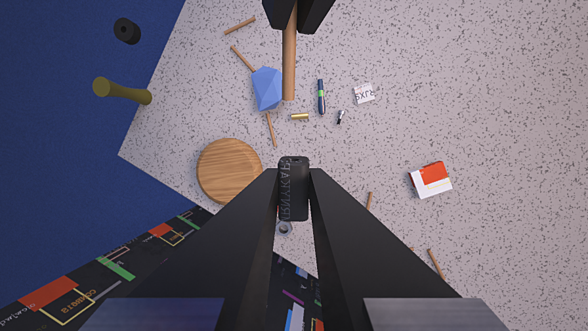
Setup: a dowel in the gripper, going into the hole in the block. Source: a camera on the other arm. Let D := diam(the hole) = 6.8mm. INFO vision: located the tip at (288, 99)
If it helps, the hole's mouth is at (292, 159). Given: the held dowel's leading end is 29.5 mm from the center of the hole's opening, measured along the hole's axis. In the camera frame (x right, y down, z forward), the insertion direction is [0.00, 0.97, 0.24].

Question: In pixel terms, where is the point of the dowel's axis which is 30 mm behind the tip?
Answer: (289, 26)

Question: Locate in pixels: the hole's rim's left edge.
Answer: (286, 159)

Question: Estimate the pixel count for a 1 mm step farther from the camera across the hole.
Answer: 0.4

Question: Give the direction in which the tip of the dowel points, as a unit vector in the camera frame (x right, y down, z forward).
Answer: [-0.03, 0.88, 0.47]

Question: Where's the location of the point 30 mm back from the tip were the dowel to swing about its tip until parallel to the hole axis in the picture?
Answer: (288, 29)

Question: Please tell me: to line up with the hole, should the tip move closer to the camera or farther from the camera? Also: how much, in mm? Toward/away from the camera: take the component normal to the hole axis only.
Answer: Unclear from this view: somewhere between 2.0 mm closer and 8.0 mm farther. A closer look or another angle would help.

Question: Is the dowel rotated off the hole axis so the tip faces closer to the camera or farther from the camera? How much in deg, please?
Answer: Farther, 14°

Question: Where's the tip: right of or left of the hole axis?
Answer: Left

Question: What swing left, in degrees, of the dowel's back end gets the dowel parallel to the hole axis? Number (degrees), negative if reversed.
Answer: 1

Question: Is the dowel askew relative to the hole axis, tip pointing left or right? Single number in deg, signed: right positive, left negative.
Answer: -1
